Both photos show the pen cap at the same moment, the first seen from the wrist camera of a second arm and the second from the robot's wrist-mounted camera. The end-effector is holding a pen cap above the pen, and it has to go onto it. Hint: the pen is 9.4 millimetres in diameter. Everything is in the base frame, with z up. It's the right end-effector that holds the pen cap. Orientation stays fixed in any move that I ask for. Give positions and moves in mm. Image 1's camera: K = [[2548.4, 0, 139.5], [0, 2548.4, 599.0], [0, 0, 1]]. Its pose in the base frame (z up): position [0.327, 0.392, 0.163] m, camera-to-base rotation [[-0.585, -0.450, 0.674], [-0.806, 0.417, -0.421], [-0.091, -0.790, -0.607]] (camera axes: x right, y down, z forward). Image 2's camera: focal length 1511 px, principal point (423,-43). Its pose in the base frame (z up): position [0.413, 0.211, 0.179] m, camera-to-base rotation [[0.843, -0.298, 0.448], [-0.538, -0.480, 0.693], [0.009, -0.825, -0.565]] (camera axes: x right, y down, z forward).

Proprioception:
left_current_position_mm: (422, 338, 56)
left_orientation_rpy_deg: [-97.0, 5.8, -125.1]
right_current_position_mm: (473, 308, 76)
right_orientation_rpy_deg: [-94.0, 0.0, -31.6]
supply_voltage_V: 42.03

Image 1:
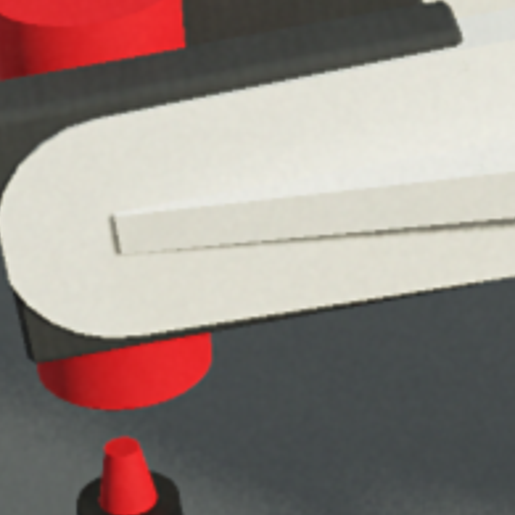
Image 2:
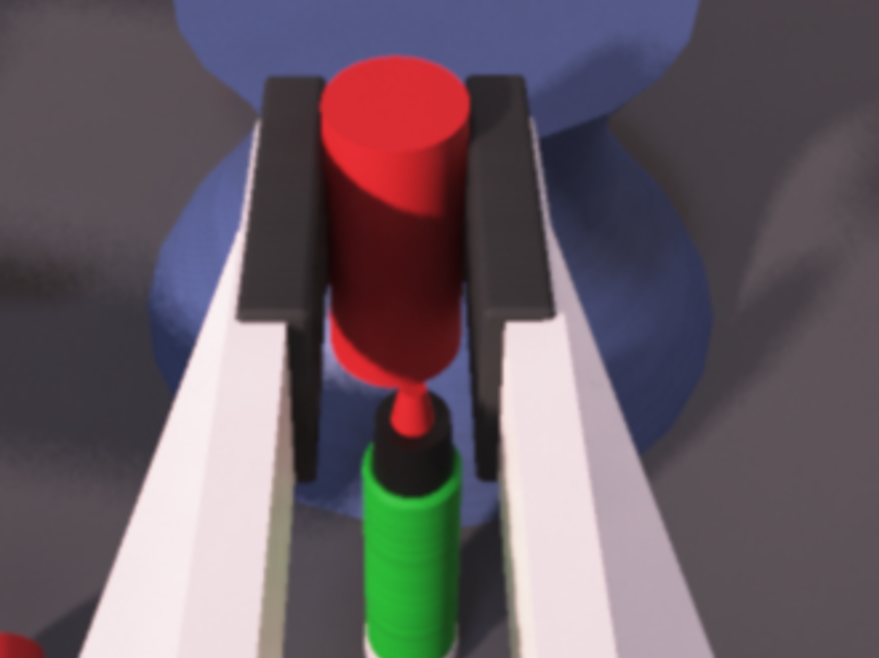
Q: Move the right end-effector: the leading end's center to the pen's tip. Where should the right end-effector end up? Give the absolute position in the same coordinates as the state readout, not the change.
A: (475, 308, 67)
